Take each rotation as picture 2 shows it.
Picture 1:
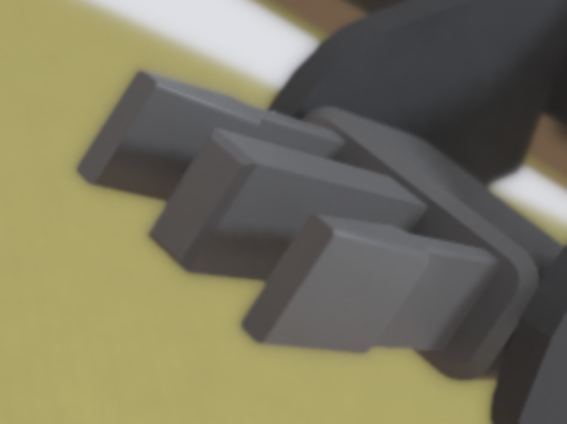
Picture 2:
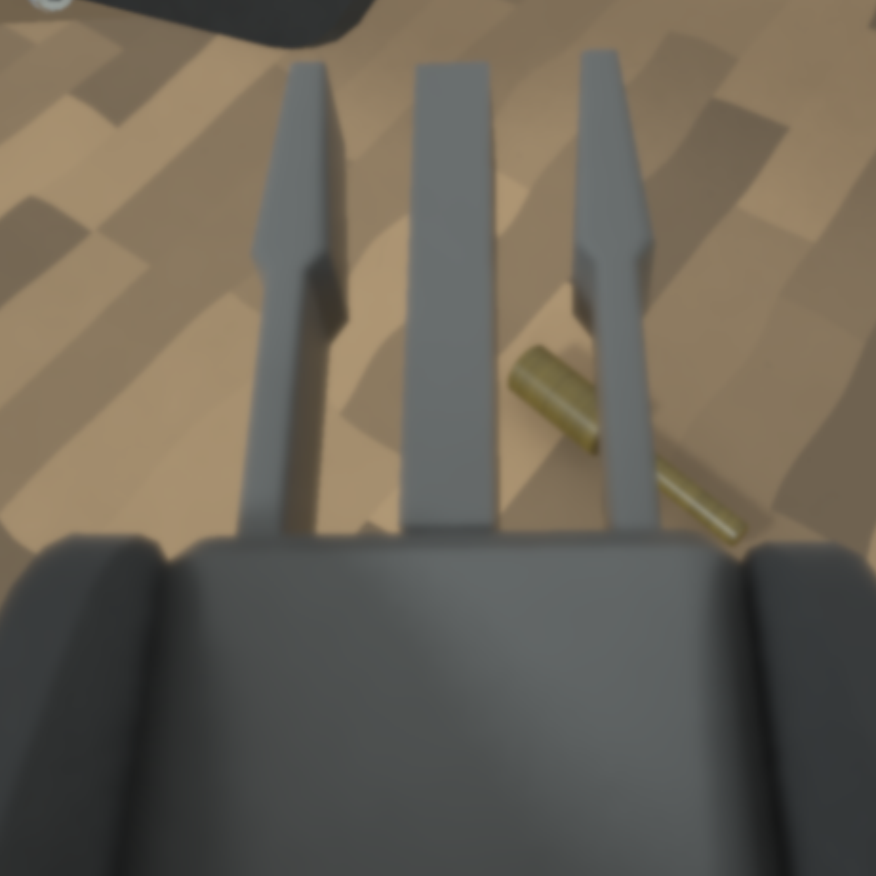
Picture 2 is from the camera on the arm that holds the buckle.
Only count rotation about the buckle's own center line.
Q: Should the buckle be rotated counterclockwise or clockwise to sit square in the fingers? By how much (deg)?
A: 4° clockwise

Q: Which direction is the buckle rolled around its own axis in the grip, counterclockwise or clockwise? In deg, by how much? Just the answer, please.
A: 4° counterclockwise
